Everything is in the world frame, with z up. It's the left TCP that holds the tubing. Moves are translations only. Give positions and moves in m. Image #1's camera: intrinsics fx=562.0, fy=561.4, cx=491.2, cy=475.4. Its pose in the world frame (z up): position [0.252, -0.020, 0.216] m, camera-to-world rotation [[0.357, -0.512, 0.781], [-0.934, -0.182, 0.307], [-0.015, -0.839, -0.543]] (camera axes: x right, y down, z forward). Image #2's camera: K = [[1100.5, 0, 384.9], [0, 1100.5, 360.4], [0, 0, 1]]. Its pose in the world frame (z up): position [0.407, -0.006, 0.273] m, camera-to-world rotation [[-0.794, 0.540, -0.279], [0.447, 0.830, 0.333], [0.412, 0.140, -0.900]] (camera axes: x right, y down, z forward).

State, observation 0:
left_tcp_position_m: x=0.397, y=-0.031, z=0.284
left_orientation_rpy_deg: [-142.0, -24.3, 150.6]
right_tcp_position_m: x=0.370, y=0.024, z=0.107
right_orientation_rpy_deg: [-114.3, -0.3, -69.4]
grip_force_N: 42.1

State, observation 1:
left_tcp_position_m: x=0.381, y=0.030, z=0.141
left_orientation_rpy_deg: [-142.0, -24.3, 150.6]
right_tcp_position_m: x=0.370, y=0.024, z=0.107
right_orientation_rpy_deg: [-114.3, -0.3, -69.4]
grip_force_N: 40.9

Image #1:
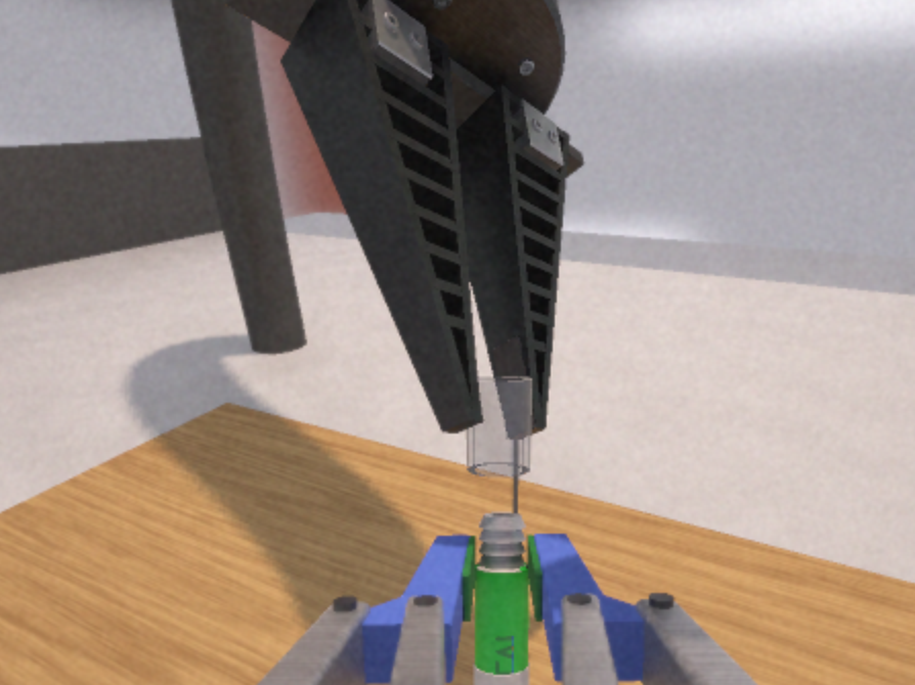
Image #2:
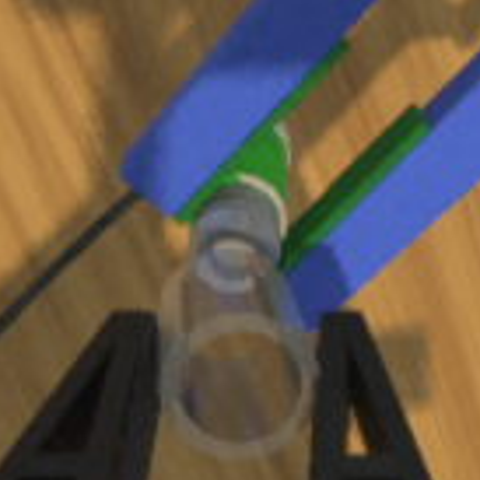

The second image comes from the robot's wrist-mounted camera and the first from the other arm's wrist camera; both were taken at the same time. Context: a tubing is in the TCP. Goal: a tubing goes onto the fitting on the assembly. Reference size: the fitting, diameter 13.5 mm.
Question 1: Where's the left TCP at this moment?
x=0.381, y=0.030, z=0.141
